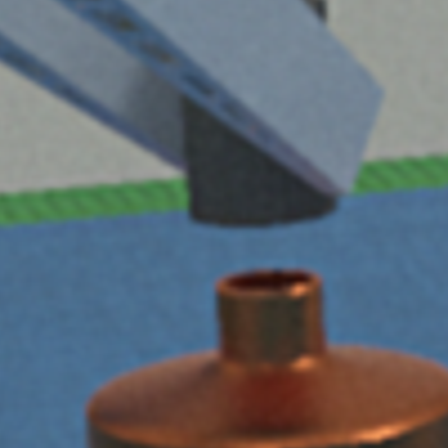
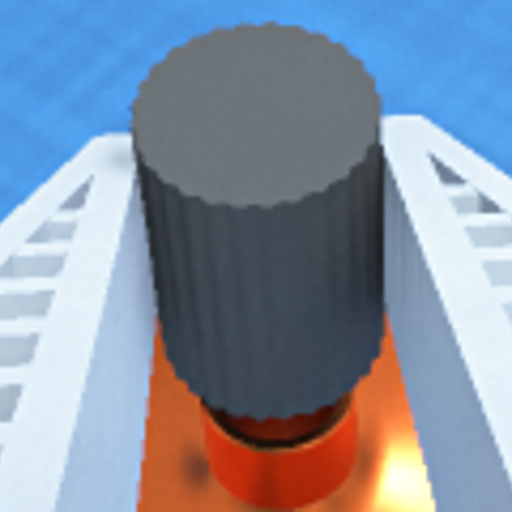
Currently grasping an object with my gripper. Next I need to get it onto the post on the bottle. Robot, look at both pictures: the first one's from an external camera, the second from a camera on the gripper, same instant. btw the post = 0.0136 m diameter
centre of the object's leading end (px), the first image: (263, 211)
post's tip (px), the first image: (268, 280)
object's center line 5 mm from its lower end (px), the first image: (261, 171)
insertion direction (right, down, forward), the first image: [0.05, 0.99, 0.10]
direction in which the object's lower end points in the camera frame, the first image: [0.06, 0.99, 0.09]
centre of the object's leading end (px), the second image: (273, 326)
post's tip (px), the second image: (277, 385)
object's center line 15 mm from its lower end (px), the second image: (263, 209)
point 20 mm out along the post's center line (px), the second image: (267, 237)
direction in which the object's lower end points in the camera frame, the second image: [0.04, 0.66, 0.75]
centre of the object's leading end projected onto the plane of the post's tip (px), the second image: (278, 388)
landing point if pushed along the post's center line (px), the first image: (267, 281)
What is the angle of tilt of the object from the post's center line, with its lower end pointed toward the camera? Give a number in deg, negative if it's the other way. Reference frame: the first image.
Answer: 0
